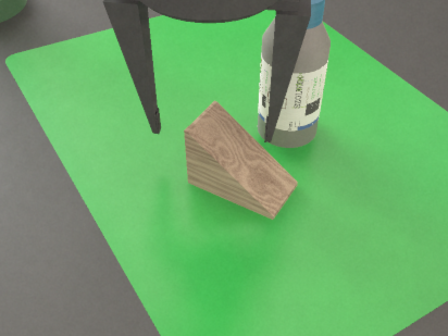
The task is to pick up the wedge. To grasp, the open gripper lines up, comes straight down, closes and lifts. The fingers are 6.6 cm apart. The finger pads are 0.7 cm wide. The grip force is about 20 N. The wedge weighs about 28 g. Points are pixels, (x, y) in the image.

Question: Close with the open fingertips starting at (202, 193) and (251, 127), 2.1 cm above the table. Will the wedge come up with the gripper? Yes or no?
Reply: Yes
